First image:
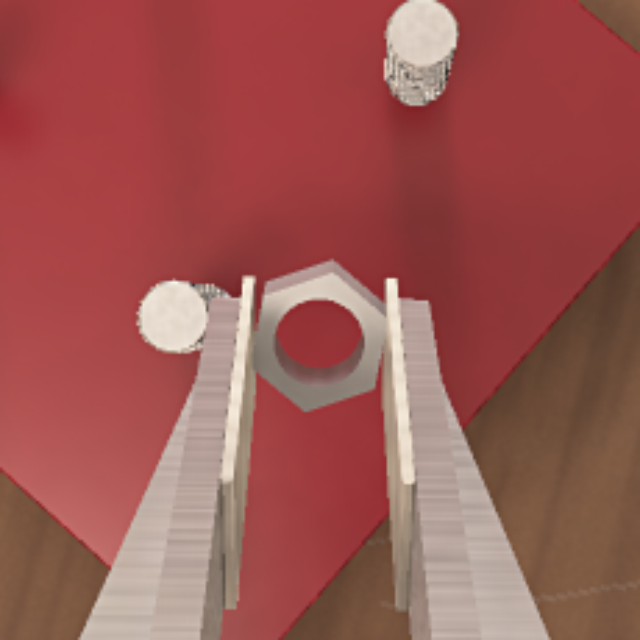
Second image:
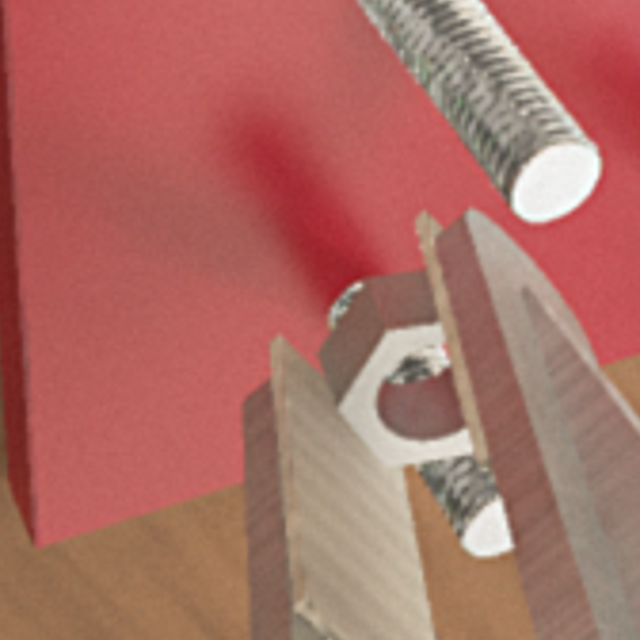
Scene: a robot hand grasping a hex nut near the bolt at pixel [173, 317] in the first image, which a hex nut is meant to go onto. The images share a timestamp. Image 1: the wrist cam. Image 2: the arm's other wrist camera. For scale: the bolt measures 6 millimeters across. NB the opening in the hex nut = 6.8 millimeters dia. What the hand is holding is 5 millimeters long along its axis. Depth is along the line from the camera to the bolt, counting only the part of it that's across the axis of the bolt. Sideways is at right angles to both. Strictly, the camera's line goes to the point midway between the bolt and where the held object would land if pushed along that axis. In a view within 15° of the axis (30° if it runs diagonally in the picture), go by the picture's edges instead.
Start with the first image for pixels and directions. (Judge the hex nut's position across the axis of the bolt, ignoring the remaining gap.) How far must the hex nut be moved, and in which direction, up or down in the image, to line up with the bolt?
0.7 mm up
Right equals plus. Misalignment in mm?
11.8 mm
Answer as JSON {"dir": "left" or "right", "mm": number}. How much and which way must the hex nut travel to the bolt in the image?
{"dir": "left", "mm": 11.8}
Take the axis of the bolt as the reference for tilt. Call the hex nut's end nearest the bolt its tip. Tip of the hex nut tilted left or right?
Left
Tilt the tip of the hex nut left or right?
Right
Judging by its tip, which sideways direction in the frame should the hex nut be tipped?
Right
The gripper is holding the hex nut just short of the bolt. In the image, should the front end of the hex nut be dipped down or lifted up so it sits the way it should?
down
